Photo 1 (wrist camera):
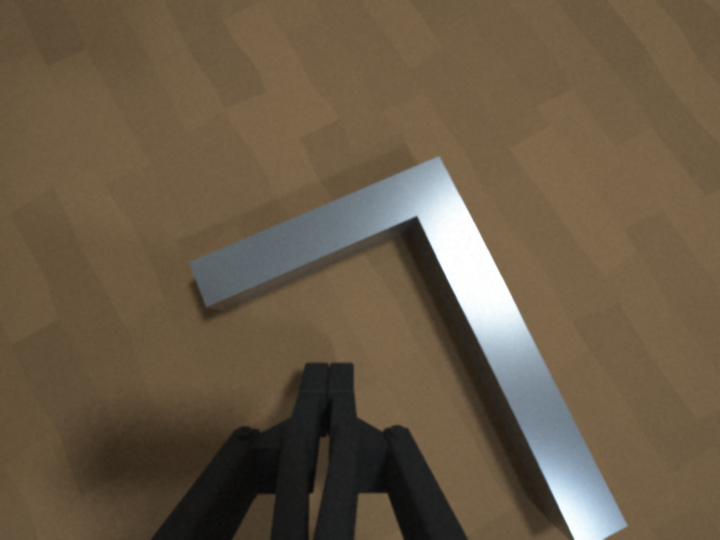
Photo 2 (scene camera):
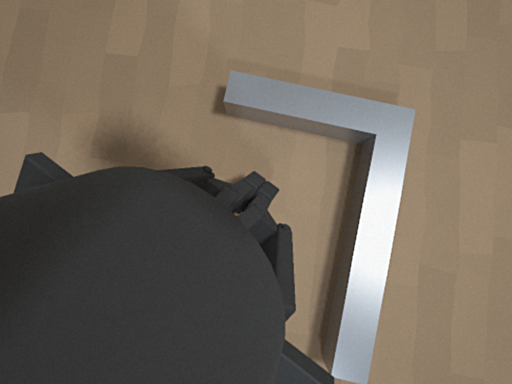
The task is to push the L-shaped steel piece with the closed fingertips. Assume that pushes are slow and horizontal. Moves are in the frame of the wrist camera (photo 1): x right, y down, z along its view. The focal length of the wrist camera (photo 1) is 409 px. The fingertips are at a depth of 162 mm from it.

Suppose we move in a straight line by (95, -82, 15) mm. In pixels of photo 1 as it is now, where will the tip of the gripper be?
(552, 185)

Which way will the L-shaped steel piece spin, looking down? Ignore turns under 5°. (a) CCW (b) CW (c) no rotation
c
